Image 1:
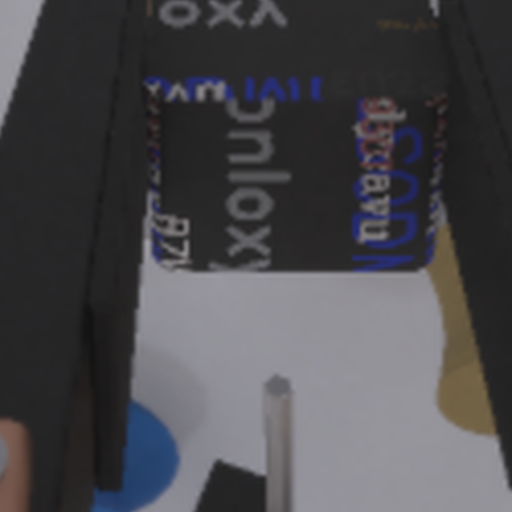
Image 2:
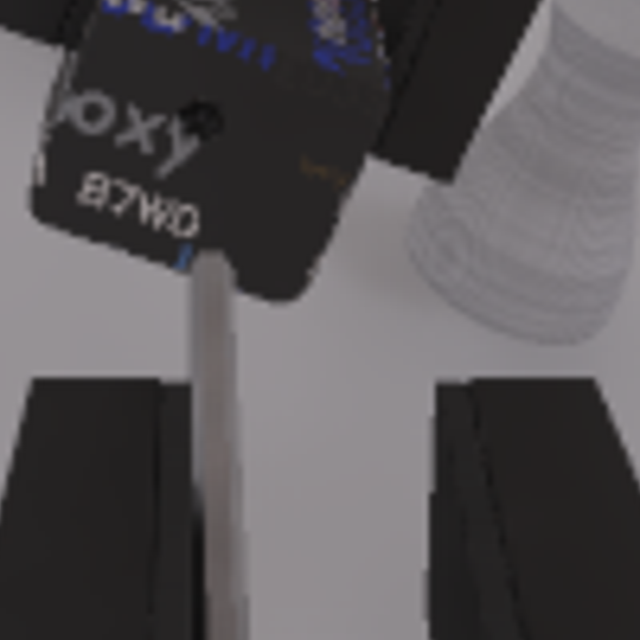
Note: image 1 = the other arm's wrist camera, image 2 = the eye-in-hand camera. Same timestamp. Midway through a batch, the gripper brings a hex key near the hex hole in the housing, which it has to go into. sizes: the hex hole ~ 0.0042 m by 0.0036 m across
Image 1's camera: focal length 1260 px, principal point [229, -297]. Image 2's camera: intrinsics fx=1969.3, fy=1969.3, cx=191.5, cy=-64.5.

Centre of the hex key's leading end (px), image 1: [278, 386]
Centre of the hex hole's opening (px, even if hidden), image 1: [272, 199]
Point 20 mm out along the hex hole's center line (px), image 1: [270, 335]
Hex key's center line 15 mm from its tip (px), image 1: [279, 474]
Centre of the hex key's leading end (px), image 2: [210, 266]
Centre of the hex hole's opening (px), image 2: [200, 122]
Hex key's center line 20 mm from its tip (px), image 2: [214, 413]
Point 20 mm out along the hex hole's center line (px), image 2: [197, 226]
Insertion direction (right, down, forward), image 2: [0.02, -0.34, 0.94]
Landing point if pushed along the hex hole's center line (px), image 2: [213, 118]
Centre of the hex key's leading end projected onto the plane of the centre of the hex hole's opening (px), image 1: [282, 205]

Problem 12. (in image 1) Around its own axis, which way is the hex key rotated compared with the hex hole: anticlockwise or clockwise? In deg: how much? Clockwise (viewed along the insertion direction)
Hard to tell from this view: probably between 12° anticlockwise and 52° anticlockwise. A closer look or another angle would help.

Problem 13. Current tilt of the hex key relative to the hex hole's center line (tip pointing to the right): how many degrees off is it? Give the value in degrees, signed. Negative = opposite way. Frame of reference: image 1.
-1

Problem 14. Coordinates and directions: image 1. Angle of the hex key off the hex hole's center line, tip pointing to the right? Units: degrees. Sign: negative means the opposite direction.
-1

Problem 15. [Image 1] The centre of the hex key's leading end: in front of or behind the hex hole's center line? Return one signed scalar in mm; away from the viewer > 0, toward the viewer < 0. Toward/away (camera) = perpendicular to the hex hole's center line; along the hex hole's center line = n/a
-0.7

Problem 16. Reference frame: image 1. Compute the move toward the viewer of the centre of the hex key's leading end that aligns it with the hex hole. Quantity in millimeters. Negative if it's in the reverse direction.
-0.7

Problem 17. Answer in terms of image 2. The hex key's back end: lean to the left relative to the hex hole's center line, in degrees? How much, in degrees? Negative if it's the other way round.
-1

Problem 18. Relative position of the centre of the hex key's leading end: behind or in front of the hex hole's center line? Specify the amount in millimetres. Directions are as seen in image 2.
0.4 mm in front
